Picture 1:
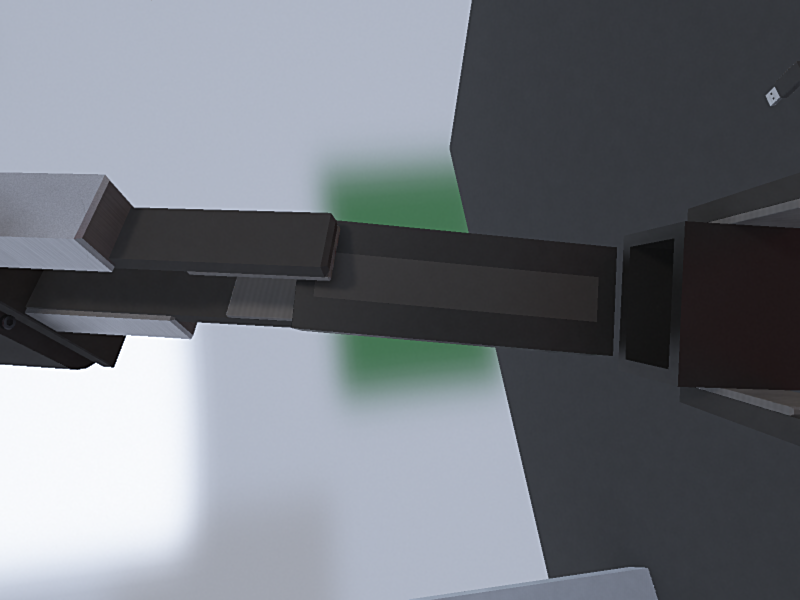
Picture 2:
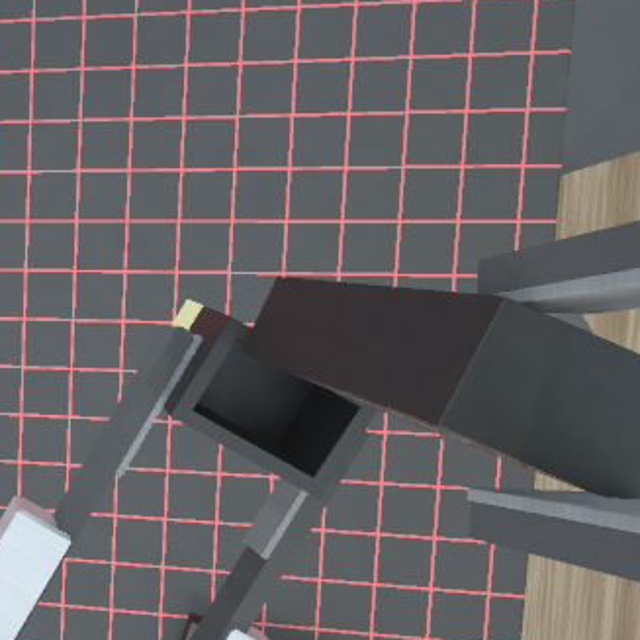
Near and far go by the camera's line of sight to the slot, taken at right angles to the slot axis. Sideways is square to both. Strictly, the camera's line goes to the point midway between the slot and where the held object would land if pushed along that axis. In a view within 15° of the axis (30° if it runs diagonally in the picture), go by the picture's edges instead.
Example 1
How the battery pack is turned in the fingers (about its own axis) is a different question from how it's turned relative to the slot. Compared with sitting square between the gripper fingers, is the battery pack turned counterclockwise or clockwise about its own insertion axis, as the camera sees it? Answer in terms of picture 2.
Clockwise

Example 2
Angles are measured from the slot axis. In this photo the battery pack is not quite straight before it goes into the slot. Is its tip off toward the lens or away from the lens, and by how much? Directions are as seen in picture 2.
Toward the lens, 3°

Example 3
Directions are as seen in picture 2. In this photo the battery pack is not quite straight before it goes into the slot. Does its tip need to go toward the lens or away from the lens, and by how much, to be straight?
Away from the lens, 3°

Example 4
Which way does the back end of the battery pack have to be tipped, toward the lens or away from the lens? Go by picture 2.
Toward the lens

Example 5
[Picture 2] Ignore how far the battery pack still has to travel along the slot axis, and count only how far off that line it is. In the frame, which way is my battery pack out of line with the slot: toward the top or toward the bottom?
top

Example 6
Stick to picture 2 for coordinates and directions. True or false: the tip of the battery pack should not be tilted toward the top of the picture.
False

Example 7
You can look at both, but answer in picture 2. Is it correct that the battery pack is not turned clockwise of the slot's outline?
Yes

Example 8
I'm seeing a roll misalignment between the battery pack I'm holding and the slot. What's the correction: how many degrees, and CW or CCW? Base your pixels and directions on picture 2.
6° CW

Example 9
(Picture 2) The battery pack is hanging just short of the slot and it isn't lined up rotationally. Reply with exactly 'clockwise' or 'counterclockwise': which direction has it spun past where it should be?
counterclockwise
